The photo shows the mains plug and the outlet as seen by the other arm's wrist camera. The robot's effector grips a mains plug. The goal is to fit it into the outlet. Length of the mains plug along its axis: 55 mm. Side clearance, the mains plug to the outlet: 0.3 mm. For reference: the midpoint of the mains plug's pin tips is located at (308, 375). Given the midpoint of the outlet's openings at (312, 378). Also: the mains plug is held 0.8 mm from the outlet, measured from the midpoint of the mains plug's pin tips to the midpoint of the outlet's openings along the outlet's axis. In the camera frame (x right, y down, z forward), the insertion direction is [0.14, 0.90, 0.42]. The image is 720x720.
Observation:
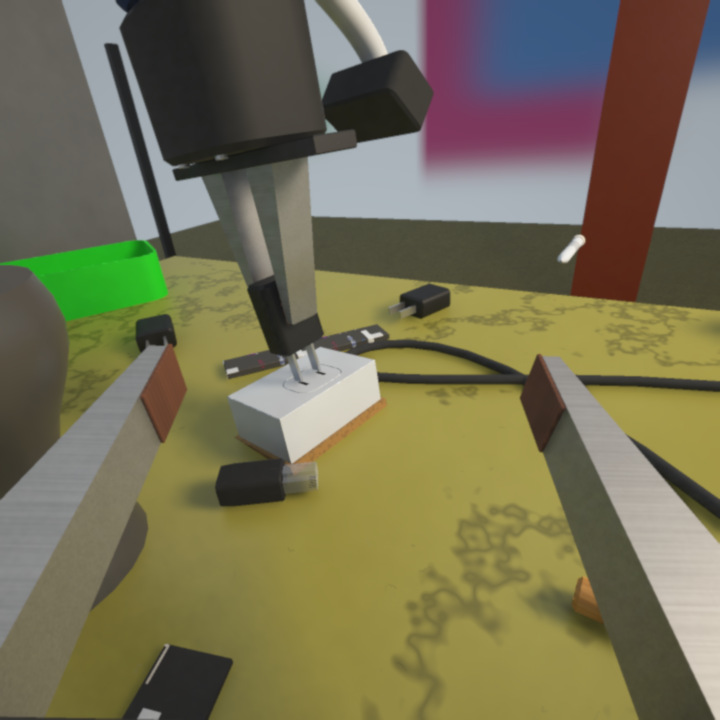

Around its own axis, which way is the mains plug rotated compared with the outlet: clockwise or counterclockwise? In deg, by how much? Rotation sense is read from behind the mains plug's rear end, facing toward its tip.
clockwise, 3.6°

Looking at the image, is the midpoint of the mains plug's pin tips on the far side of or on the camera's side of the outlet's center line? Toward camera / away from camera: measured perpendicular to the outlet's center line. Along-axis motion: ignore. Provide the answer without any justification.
far side

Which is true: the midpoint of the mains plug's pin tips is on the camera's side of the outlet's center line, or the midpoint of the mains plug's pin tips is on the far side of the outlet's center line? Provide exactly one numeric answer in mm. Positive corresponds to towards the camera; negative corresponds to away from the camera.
-2.5

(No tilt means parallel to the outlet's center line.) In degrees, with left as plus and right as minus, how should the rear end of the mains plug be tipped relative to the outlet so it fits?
-5.9°

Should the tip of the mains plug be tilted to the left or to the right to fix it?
The tip should be tilted to the left.

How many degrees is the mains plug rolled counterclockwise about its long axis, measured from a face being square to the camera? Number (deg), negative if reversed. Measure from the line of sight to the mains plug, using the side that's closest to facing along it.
30.5

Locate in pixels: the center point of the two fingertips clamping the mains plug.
(288, 315)

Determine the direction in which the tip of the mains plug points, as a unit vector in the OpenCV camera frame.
[0.25, 0.88, 0.40]

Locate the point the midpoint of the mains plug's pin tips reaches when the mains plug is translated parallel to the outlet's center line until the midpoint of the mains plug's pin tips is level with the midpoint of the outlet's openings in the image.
(308, 376)

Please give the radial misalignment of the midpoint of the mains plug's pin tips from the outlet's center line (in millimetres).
3.0 mm
